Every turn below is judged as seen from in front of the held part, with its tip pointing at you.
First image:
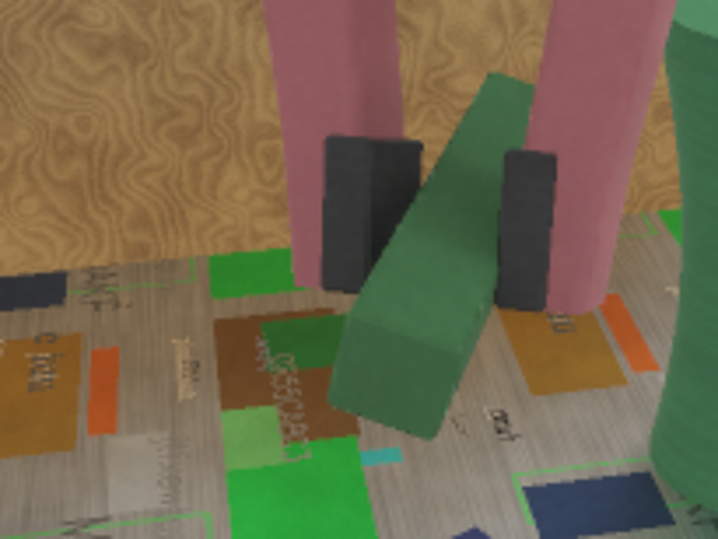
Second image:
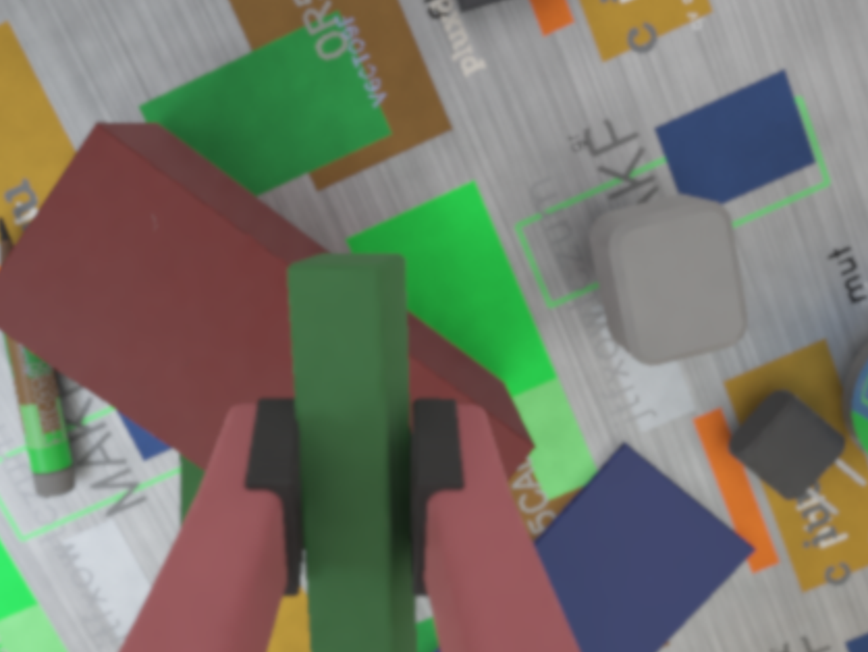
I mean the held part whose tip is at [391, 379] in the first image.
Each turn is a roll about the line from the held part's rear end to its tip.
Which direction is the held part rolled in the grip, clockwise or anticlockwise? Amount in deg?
17.2° clockwise
